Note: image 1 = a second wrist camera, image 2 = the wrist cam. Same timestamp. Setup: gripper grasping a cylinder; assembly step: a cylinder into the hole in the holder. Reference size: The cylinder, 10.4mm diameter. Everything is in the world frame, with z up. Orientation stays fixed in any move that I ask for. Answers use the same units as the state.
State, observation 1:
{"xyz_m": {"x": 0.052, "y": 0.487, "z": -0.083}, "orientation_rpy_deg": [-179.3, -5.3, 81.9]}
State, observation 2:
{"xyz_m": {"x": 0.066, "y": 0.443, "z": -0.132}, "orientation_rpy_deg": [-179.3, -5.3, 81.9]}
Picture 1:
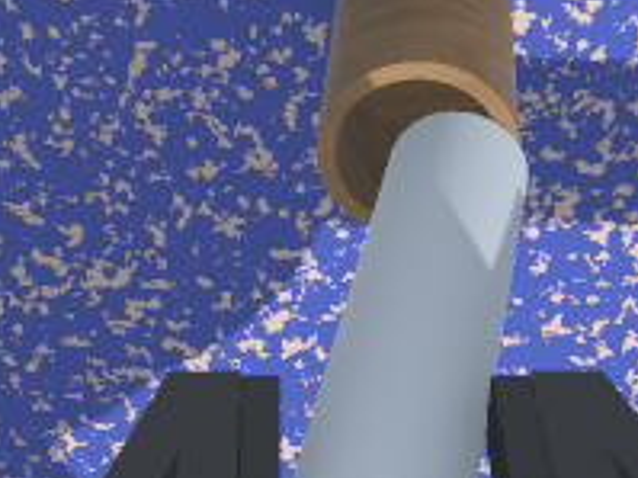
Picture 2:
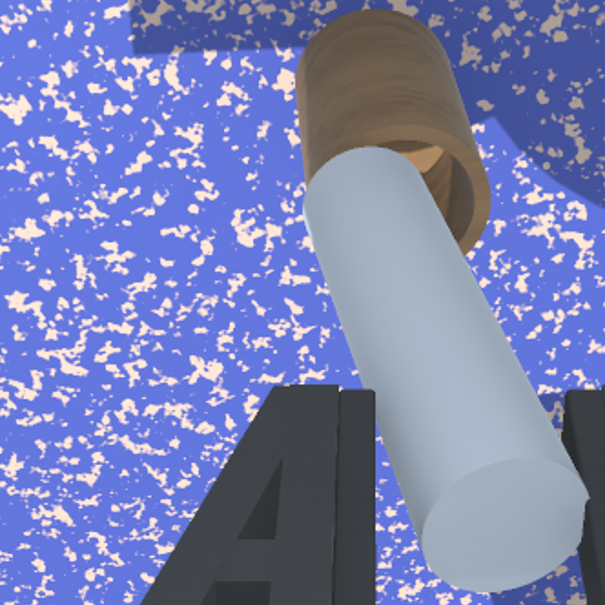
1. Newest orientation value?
[-179.3, -5.3, 81.9]
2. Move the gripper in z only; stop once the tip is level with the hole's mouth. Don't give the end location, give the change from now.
{"x": 0.000, "y": 0.000, "z": -0.001}
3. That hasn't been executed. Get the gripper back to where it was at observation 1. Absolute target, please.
{"x": 0.052, "y": 0.487, "z": -0.083}
